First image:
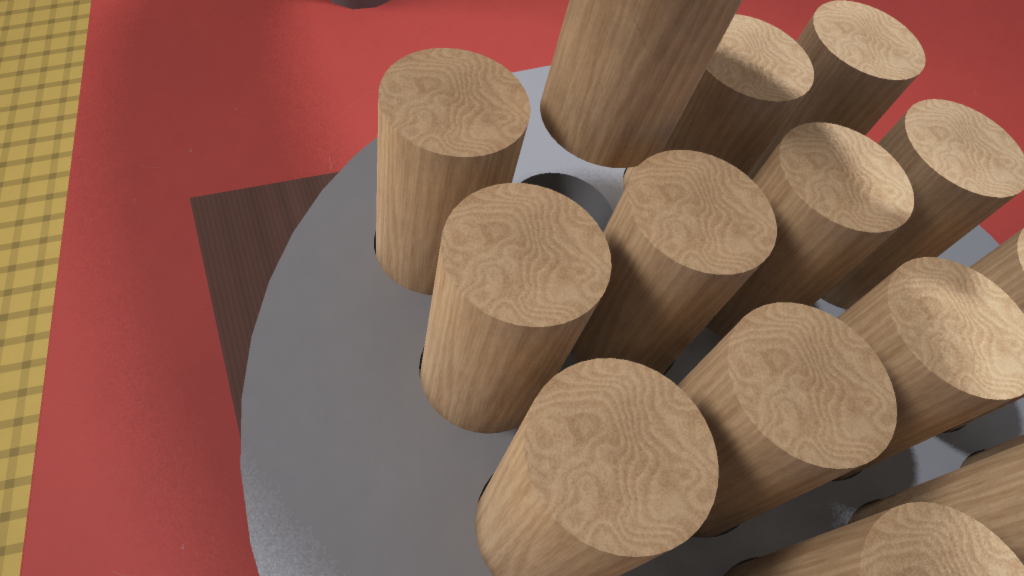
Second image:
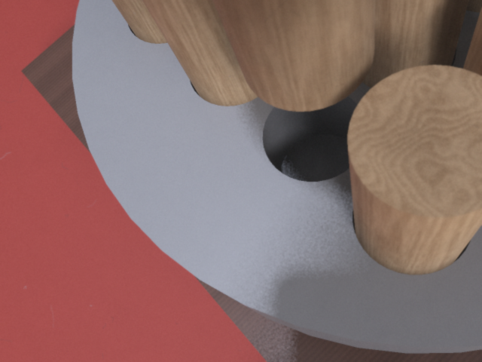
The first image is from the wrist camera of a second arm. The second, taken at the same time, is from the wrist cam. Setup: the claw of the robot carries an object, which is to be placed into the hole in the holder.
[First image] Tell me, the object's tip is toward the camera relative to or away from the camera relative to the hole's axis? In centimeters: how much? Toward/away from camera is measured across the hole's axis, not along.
Toward, 0.21 cm
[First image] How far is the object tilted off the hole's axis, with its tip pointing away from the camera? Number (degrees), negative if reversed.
0
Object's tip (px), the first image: [604, 117]
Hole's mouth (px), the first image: [562, 215]
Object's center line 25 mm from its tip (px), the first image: [642, 22]
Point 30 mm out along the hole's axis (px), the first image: [592, 138]
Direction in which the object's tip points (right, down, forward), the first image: [-0.18, 0.52, 0.83]
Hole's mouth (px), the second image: [313, 132]
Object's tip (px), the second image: [306, 52]
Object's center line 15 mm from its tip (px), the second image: [297, 8]
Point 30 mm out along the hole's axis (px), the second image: [301, 78]
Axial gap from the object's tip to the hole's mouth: 3.91 cm
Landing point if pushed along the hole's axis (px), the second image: [320, 129]
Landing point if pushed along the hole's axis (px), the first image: [562, 222]
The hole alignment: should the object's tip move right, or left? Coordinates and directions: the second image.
Left
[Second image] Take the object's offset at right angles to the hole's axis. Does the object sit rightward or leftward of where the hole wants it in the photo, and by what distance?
Rightward, 2.2 mm
